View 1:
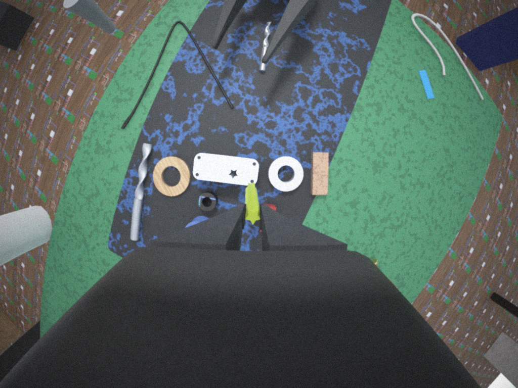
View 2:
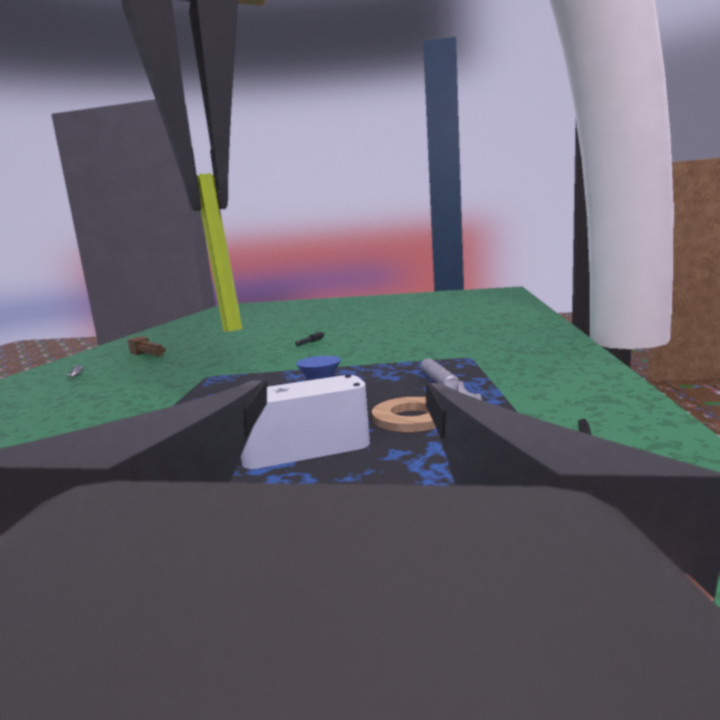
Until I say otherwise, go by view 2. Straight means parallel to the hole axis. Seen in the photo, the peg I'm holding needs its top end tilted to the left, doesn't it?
No
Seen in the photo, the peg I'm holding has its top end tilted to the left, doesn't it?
Yes
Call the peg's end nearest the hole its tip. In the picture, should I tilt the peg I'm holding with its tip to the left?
Yes
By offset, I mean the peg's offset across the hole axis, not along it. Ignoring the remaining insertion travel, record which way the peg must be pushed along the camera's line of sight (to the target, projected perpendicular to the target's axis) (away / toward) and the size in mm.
Toward, 6.9 mm
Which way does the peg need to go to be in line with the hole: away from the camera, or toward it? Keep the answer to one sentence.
It needs to go toward the camera.
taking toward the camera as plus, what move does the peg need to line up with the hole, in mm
+6.9 mm
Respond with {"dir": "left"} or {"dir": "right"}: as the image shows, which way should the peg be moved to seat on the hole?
{"dir": "right"}
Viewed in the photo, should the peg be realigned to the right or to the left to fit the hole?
Right
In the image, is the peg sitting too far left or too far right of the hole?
Left
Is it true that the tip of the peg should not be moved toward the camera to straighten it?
Yes
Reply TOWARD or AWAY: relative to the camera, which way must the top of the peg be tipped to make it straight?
TOWARD
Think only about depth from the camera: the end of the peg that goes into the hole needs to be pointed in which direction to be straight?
Away from the camera
